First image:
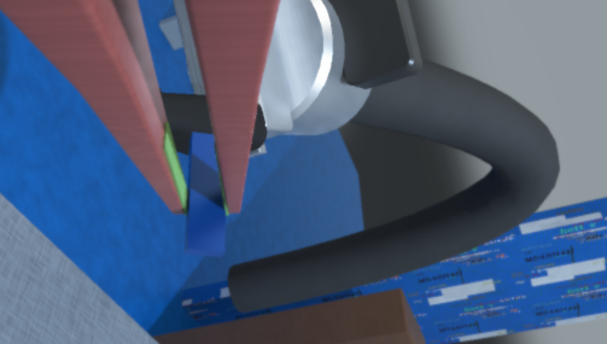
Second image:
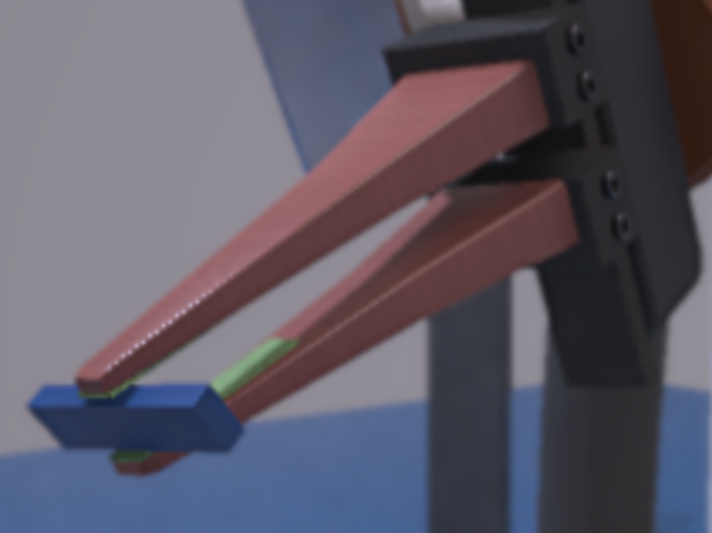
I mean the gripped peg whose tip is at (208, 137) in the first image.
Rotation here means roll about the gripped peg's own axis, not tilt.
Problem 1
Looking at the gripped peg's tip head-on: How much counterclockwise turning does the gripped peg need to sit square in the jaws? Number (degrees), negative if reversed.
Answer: -17

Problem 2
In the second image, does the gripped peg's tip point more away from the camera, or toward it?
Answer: toward

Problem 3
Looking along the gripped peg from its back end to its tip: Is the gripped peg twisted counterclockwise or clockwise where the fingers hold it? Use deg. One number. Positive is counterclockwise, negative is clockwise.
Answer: -17

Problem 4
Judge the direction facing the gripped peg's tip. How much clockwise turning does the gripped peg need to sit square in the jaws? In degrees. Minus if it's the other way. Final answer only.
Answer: 17

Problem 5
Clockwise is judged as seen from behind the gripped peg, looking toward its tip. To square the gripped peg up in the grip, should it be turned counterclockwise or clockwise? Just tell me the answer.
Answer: counterclockwise
